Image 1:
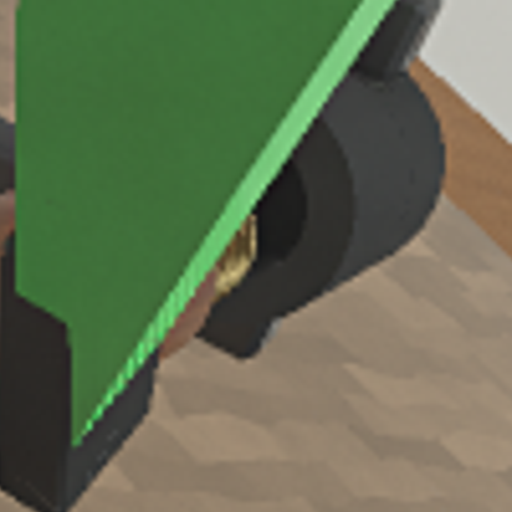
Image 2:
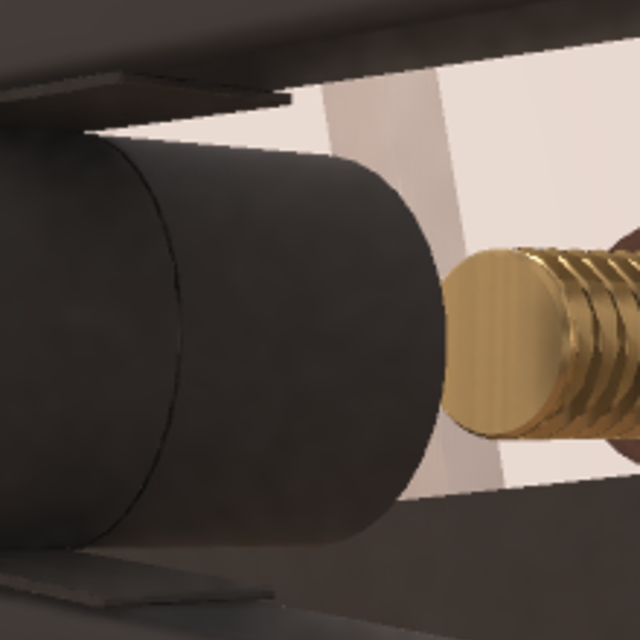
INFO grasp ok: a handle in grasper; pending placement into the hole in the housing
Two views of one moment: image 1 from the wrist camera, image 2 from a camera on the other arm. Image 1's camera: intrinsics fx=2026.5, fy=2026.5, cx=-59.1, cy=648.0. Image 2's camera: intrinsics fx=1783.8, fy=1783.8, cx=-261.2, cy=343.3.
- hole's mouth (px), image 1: (238, 205)
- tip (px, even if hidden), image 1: (192, 234)
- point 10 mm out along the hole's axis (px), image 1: (206, 219)
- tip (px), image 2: (489, 344)
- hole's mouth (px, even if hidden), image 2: (303, 350)
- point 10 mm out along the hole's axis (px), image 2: (409, 354)
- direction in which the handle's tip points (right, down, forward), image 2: [-0.93, -0.01, -0.38]
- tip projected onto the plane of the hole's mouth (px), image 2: (286, 335)
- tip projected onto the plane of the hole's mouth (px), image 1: (256, 205)
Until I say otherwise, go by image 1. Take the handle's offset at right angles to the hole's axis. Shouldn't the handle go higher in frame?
Yes
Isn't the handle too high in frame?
No
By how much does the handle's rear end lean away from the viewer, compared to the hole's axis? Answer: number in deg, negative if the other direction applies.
-1
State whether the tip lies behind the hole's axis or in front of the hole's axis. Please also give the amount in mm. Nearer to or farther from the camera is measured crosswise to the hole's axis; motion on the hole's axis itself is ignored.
in front, 2.1 mm
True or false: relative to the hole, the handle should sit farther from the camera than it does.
True
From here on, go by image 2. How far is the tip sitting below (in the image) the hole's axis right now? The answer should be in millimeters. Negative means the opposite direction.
-1.1
